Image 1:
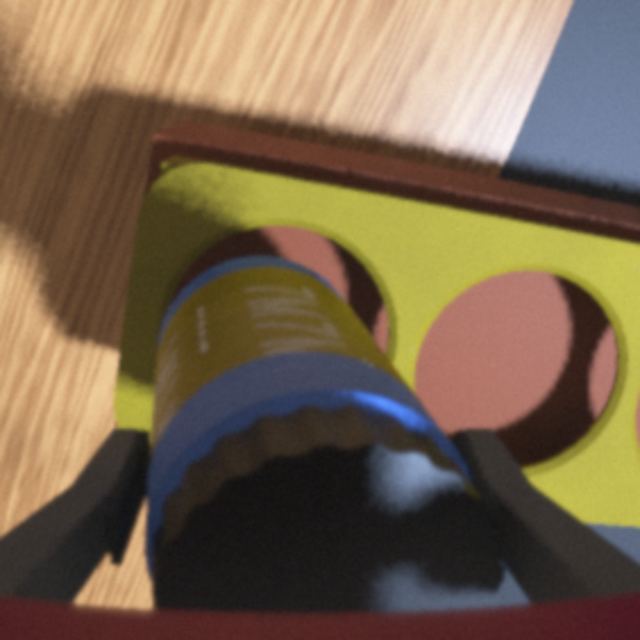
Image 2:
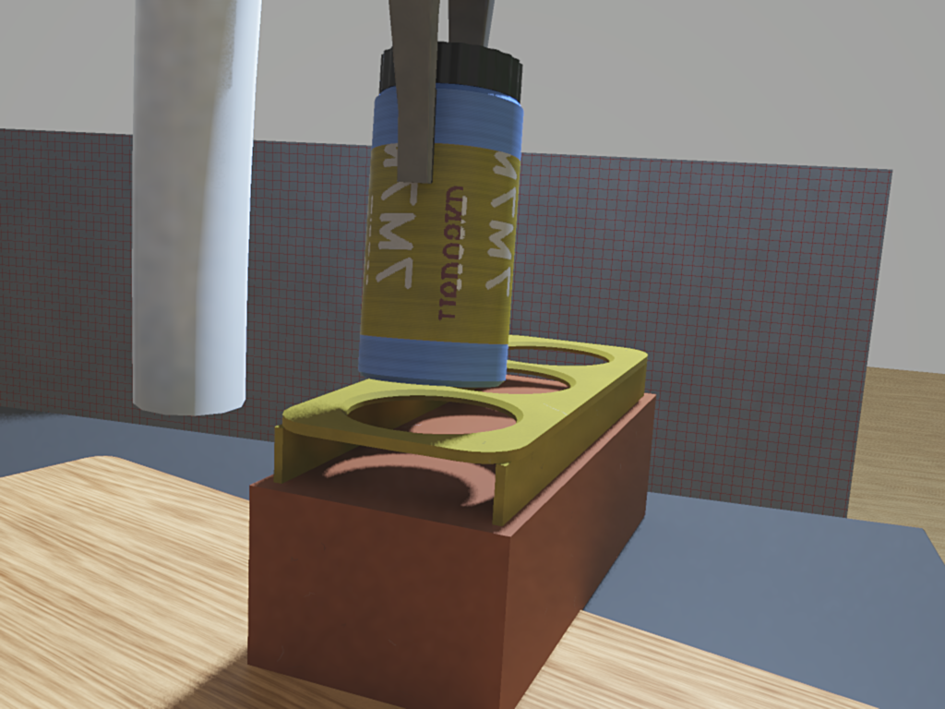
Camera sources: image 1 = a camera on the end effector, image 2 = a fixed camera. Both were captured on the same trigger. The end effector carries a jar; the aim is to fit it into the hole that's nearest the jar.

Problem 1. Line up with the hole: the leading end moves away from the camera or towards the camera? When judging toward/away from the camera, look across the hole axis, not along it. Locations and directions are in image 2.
Away

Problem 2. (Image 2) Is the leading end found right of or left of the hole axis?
Left

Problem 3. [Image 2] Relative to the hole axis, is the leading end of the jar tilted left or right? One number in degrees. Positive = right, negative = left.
-1

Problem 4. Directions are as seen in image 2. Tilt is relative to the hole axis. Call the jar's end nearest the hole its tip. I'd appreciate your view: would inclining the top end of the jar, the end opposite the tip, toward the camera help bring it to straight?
Yes

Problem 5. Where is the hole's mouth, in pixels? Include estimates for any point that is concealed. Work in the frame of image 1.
(277, 337)

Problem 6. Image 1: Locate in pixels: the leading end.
(258, 352)

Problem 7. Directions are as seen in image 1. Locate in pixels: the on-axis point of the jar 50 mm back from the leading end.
(283, 439)

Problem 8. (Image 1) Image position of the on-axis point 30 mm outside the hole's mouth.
(273, 381)

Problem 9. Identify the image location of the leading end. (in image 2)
(431, 380)

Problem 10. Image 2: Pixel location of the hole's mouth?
(432, 409)

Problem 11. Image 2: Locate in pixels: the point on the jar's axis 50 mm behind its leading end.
(441, 224)

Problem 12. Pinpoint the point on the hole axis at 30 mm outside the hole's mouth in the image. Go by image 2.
(436, 318)

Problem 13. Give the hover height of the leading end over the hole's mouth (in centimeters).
1.05 cm

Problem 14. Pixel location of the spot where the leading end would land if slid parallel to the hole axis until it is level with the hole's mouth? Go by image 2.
(430, 412)

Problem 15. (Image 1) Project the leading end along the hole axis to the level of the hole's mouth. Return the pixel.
(260, 338)

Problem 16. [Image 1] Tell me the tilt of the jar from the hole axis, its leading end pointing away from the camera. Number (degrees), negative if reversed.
2

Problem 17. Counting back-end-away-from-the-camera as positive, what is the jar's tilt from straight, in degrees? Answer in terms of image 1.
-2 degrees
